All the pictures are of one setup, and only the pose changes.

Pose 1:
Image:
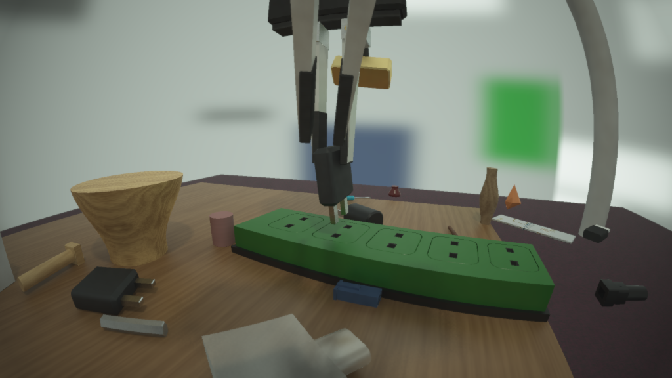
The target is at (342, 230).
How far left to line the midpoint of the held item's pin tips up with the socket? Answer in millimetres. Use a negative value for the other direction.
-1.8

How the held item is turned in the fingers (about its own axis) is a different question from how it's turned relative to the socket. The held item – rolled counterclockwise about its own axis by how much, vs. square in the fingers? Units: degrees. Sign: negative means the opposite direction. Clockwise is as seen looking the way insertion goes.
-4.6

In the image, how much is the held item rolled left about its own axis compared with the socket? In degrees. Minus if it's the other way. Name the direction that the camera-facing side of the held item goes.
-4.6

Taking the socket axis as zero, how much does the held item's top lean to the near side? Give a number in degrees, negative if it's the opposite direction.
0.7
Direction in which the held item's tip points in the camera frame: [0.11, 0.97, 0.21]

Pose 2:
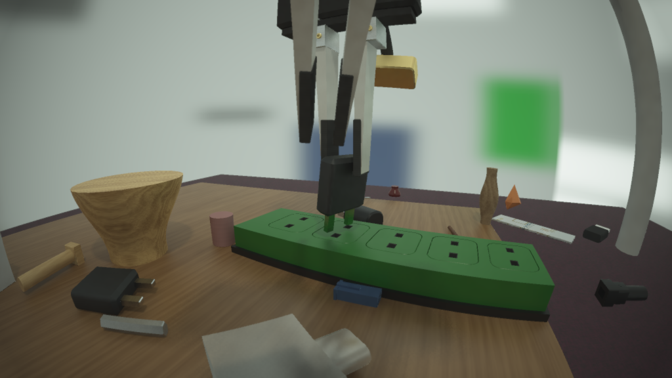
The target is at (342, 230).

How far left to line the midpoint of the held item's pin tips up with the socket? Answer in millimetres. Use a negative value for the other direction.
-2.8

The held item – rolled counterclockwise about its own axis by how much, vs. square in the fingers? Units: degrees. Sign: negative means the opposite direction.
-18.1

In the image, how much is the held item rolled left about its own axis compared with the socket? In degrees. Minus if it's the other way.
17.8

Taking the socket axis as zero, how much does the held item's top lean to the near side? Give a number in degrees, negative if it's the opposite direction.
6.3
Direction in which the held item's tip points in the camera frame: [-0.10, 0.95, 0.31]

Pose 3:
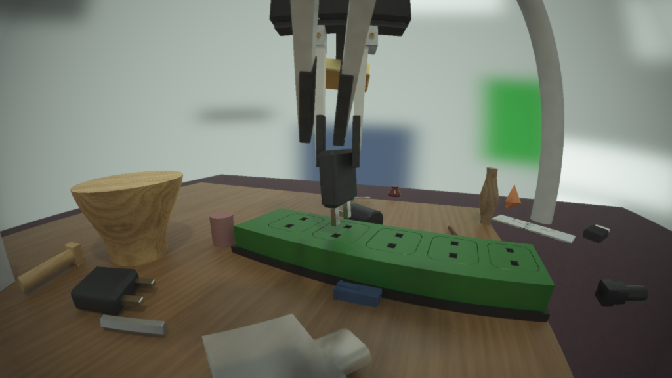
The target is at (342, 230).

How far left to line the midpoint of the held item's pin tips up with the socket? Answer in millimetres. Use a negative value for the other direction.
-0.4

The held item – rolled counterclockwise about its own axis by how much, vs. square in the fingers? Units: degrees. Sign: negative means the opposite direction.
-23.2

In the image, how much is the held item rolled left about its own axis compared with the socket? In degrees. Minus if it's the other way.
-0.7

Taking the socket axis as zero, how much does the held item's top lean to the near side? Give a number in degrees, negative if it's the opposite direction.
-1.9
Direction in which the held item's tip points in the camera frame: [0.06, 0.98, 0.16]

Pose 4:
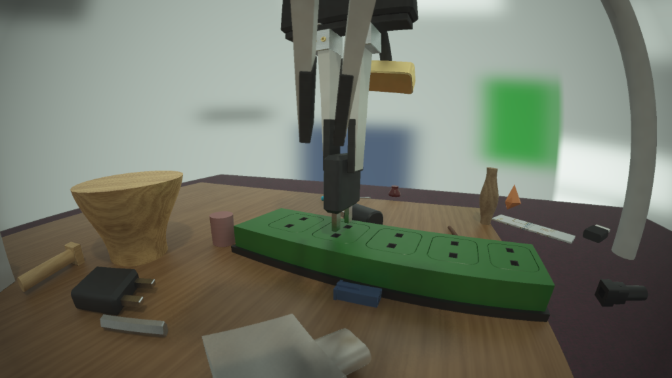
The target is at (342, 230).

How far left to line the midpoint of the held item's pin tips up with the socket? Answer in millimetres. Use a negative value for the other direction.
0.0

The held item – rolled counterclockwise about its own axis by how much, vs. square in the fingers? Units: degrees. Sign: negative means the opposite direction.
0.0

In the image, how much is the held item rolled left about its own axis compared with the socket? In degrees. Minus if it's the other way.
0.0

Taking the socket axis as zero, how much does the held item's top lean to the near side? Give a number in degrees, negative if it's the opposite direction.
0.0
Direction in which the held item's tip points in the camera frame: [-0.01, 0.98, 0.20]

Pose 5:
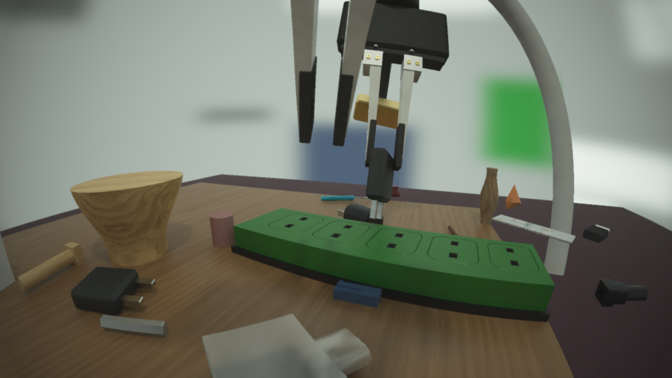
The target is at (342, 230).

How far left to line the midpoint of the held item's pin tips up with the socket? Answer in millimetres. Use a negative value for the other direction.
27.1

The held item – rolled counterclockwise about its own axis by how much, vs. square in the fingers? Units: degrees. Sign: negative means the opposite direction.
-17.2

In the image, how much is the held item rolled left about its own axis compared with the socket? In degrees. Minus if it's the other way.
-3.4

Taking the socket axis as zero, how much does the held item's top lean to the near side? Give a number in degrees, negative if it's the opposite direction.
-16.4

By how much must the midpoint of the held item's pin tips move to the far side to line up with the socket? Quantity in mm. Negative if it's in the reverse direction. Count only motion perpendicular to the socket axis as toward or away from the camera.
-14.6
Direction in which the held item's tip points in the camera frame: [-0.14, 0.99, -0.07]

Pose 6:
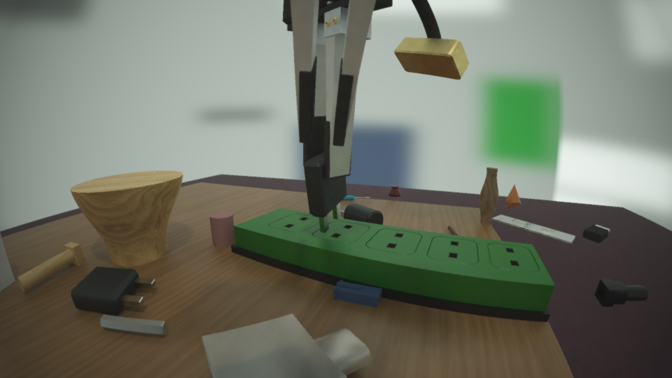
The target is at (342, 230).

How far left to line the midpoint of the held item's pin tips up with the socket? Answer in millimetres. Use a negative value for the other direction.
-8.6

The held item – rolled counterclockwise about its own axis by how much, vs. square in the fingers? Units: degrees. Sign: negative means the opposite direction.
31.4

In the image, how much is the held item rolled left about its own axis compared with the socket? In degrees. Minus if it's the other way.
-1.2

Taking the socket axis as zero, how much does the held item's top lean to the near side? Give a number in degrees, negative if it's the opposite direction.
10.0
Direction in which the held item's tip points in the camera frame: [0.08, 0.93, 0.36]

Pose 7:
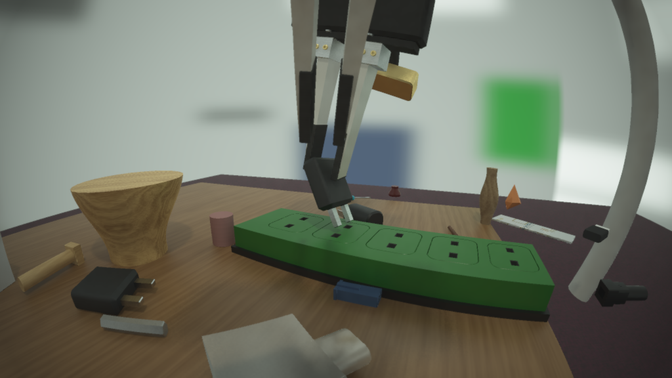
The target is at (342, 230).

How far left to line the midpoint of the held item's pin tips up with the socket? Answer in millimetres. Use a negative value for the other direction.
1.6

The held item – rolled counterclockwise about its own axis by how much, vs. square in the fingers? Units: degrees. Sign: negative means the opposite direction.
-3.7

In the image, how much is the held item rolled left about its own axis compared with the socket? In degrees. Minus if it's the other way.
0.0

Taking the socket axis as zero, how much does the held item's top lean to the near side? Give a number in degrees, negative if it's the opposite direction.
-17.0
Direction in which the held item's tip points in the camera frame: [0.35, 0.93, -0.10]
